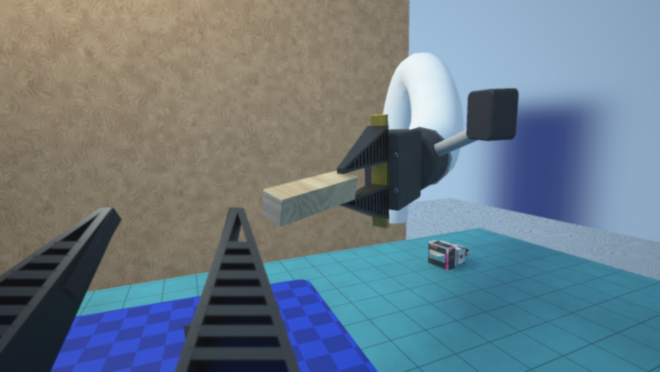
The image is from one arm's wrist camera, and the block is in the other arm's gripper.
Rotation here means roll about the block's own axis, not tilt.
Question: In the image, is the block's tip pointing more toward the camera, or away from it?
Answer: toward

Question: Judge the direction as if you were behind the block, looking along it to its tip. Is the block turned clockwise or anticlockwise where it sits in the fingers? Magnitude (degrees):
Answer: 13° anticlockwise

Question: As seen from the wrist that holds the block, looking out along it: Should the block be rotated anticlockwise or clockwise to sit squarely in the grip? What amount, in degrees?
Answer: 13° clockwise

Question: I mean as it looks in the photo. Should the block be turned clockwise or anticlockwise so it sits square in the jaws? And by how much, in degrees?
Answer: 13° anticlockwise
